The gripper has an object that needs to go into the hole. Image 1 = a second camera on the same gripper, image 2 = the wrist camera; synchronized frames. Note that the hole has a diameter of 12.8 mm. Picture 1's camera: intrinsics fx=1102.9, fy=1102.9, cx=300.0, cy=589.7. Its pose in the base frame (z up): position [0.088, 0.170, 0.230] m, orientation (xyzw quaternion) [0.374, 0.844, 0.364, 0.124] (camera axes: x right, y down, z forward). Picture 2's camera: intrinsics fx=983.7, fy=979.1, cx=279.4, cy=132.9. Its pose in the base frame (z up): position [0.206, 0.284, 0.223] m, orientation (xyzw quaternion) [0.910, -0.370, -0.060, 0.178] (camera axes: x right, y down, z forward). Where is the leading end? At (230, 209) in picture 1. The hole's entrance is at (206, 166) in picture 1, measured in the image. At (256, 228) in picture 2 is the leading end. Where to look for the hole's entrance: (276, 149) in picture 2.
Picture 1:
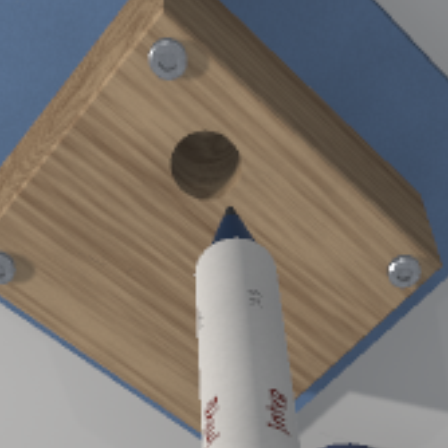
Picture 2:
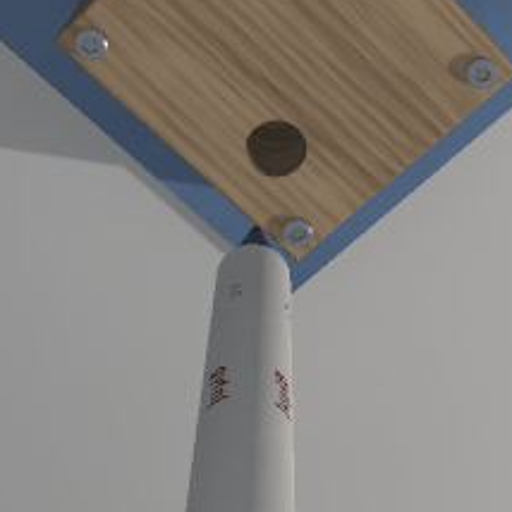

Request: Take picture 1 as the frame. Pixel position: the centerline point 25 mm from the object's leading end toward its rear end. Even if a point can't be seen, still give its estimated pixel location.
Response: (237, 296)

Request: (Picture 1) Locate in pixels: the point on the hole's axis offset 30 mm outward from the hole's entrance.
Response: (206, 247)

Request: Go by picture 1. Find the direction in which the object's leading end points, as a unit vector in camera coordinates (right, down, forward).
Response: [-0.09, -0.74, 0.67]

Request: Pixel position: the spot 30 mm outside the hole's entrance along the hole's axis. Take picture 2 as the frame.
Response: (279, 213)

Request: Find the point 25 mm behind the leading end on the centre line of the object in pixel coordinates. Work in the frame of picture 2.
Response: (252, 294)

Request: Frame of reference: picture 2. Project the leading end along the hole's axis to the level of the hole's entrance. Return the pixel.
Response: (255, 169)

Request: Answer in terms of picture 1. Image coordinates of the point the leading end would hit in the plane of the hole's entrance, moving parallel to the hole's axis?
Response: (227, 139)

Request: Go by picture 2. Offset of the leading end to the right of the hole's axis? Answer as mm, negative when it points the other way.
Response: -4

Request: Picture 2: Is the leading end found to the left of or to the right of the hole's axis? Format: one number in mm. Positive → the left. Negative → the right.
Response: 4

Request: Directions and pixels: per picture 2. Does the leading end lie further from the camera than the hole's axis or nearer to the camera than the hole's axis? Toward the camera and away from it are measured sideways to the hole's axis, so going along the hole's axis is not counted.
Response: Further

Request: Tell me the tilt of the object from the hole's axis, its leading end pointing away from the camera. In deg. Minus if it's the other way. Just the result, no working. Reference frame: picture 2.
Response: 3

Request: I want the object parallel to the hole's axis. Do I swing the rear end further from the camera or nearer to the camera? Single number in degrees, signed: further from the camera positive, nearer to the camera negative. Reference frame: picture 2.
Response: 3

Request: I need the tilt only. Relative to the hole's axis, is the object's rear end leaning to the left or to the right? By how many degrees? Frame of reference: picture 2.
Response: 1° left

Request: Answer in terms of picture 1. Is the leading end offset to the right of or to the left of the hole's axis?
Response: Right

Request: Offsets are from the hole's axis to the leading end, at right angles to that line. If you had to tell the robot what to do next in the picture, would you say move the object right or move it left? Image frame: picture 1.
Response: I'd say move it left.
